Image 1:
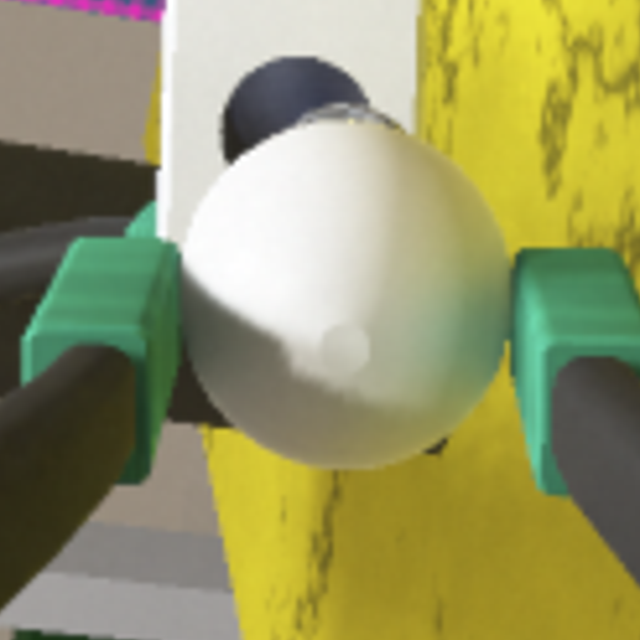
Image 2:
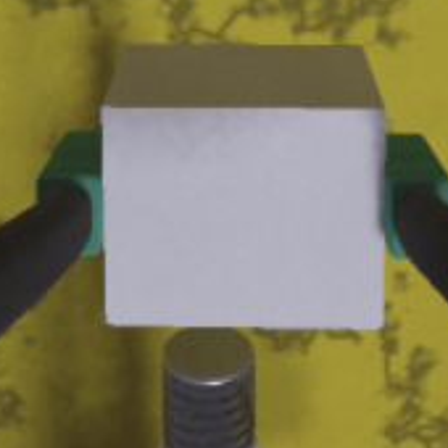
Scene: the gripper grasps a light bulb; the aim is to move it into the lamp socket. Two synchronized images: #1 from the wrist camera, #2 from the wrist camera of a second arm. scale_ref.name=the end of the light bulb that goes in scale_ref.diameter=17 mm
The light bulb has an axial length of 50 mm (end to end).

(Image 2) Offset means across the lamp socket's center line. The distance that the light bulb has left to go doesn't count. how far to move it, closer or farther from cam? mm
closer, 5.7 mm

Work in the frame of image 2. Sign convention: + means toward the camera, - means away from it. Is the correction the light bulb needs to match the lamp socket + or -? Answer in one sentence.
The correction is +.

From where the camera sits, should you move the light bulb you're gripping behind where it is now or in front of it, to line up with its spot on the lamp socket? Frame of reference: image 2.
In front
